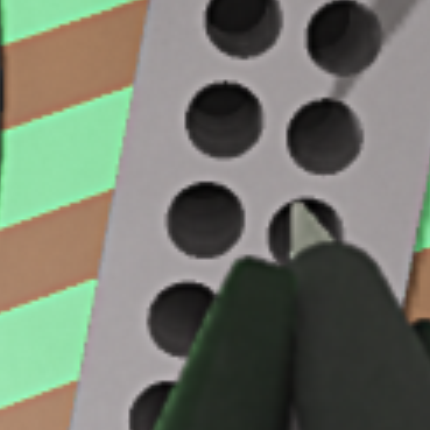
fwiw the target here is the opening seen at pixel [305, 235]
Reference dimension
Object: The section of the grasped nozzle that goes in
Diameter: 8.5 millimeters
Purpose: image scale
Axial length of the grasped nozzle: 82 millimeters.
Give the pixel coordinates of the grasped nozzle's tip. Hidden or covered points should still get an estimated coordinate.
(297, 207)
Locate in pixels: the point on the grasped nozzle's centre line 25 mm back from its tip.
(318, 265)
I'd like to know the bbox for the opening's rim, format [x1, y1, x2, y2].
[267, 197, 344, 274]
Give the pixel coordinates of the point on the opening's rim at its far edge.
(318, 271)
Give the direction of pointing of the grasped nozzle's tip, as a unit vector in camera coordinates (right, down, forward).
[-0.12, -0.06, 0.99]
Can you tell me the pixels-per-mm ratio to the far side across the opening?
6.2
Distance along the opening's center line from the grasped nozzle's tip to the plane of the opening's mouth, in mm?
16 mm
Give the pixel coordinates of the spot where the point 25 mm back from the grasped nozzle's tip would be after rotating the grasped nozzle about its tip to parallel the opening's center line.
(318, 265)
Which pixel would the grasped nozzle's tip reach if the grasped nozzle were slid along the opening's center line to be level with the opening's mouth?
(287, 179)
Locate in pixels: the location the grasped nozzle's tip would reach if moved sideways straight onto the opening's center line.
(317, 269)
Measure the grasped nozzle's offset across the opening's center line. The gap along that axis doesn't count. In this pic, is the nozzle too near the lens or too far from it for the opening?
Too near
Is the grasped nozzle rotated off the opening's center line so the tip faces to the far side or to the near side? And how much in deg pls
0.0 degrees
